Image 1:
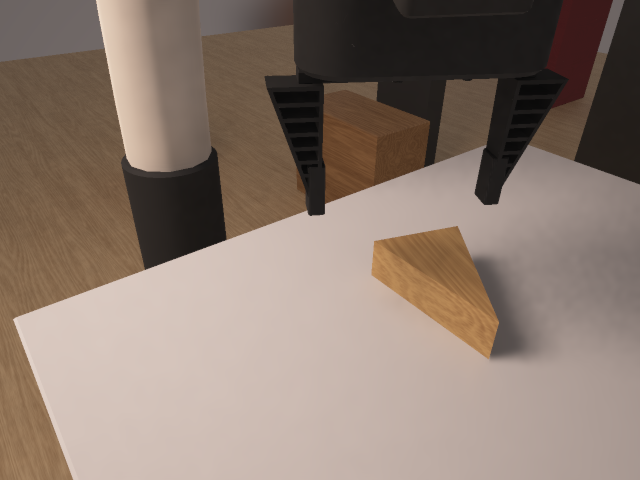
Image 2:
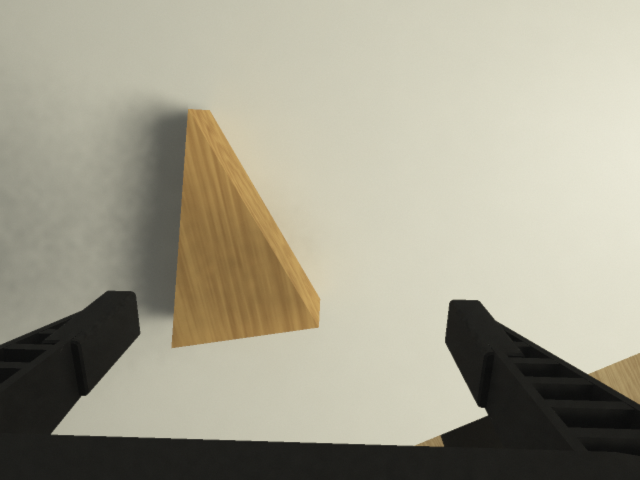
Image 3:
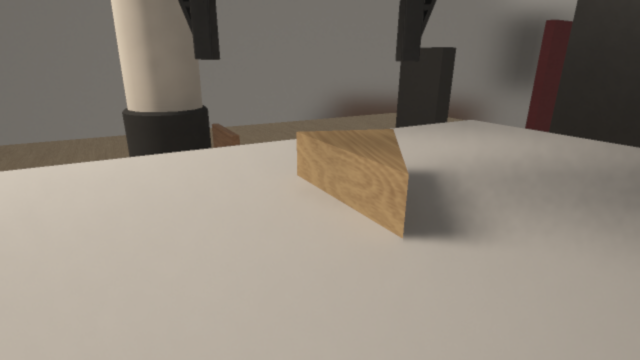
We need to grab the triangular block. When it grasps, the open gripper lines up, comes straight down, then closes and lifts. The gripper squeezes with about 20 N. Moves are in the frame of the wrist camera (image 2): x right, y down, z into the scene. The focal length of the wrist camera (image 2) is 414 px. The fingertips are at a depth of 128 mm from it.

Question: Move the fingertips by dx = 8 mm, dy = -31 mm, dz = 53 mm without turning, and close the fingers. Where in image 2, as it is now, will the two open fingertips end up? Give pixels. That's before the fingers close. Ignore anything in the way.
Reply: [209, 222] and [427, 227]

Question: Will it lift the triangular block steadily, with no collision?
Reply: No

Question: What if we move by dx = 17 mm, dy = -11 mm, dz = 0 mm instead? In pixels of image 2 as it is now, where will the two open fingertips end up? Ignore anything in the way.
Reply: [193, 279] and [501, 287]

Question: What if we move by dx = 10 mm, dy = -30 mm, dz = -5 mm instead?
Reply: [164, 215] and [486, 222]
